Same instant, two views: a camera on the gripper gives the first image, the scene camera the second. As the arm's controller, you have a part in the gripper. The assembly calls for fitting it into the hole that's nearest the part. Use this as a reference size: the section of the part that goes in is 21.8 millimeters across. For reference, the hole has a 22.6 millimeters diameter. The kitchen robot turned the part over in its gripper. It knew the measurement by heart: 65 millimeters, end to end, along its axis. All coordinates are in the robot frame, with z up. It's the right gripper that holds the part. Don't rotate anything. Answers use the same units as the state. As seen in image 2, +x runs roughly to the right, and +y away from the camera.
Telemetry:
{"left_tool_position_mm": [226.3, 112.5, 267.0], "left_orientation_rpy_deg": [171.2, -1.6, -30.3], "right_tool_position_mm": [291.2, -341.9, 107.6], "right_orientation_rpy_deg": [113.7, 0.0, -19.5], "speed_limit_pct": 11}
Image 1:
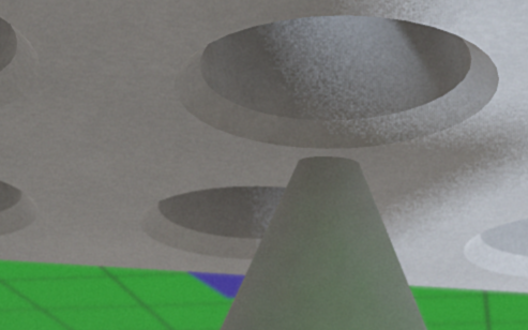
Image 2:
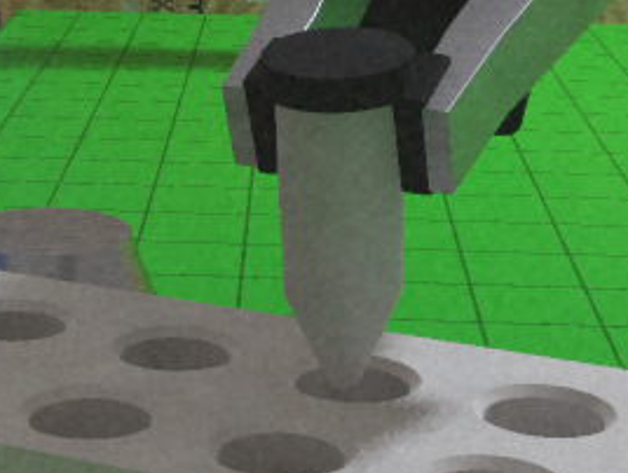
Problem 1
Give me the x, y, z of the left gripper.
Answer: [226.3, 112.5, 267.0]
